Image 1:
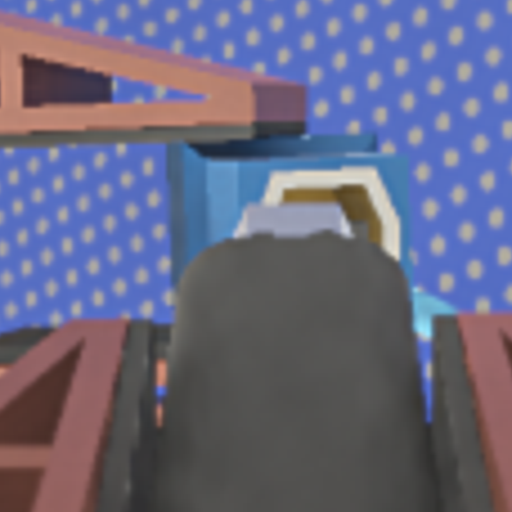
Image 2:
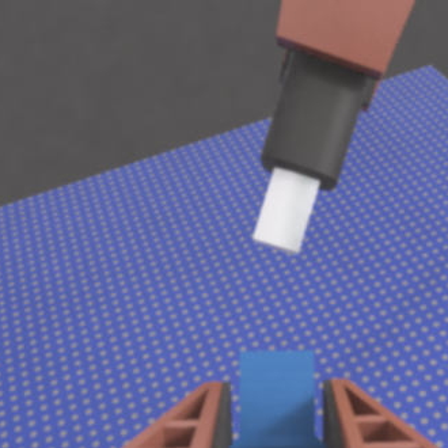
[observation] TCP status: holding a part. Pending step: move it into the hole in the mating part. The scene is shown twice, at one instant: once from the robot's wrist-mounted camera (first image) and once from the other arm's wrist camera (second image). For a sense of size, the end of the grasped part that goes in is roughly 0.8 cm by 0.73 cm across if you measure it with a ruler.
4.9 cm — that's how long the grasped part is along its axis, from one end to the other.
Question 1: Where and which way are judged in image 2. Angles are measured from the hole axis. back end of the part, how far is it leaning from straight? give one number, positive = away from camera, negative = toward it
-12°
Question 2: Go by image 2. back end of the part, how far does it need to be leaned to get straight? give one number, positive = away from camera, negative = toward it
+12°
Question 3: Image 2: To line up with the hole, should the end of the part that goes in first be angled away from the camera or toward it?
toward
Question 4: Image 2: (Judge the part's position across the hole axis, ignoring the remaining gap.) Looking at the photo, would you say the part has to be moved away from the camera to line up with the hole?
Yes
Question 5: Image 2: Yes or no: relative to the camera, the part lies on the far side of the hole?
No
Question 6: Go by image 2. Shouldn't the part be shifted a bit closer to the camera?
No
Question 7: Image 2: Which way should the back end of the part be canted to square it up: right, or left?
It should be canted left.
